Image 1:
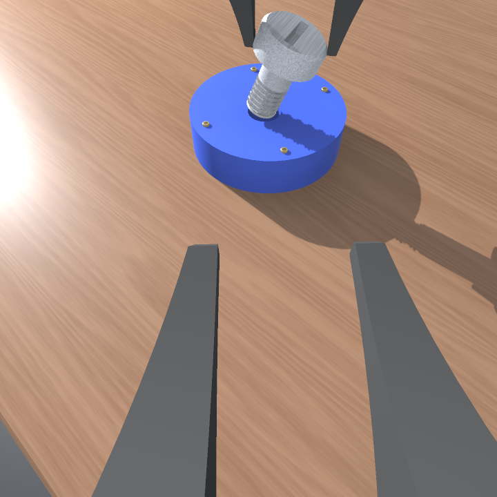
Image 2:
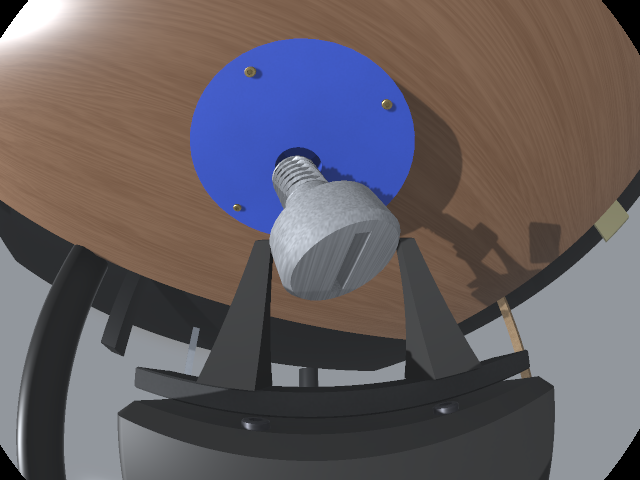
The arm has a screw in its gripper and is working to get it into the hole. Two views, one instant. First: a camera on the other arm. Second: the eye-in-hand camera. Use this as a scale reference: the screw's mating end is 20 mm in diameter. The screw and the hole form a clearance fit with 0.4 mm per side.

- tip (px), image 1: (260, 107)
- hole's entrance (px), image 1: (264, 111)
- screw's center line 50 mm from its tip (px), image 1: (296, 34)
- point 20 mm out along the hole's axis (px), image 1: (265, 82)
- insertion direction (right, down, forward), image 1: [0.00, 0.57, 0.82]
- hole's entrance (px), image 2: (298, 168)
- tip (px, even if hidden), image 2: (293, 175)
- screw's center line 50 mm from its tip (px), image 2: (346, 264)
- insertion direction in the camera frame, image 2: [-0.02, -0.74, 0.67]
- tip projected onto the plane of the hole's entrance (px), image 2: (294, 171)
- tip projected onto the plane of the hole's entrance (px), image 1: (260, 112)

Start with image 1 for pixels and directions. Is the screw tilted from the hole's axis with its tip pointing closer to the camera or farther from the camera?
farther

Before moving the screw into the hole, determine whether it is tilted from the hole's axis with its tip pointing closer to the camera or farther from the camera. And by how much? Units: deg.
farther, 4°

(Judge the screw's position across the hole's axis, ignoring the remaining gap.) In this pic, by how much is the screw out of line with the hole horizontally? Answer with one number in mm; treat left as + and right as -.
+2.2 mm

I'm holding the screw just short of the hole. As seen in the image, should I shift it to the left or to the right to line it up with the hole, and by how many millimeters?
To the right, 2.2 mm

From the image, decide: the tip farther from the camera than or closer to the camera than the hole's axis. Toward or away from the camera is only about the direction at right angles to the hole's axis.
closer

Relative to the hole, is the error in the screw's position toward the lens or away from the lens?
Toward the lens
